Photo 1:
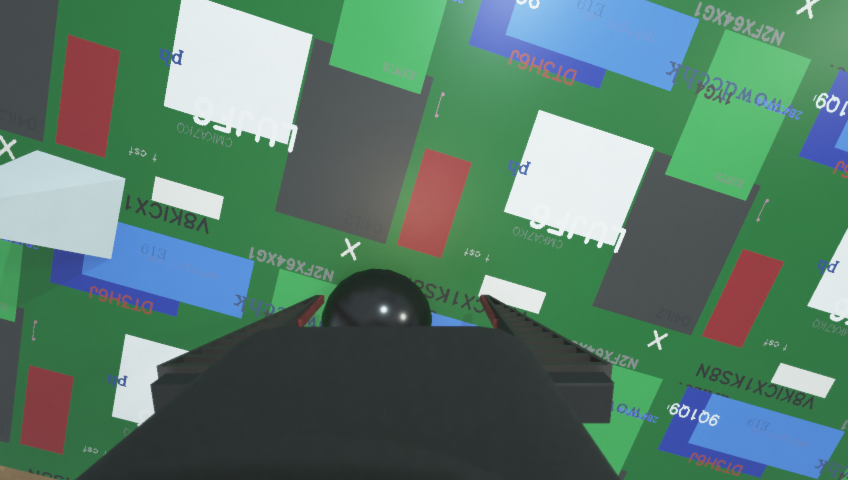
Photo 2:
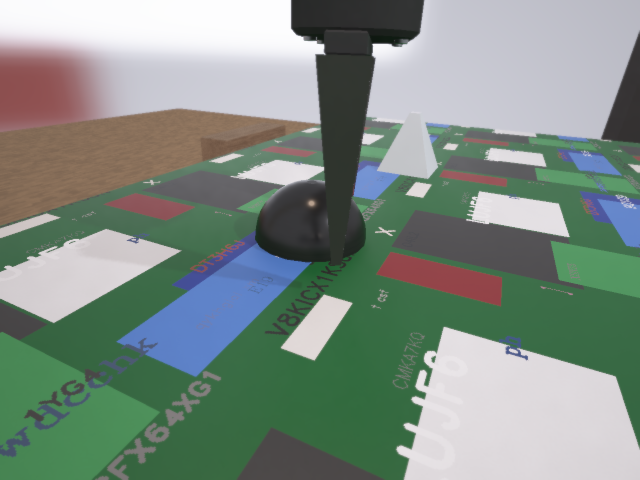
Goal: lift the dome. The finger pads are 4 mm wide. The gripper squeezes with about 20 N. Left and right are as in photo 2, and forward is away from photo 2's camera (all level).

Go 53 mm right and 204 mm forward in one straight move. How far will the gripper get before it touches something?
About 43 mm
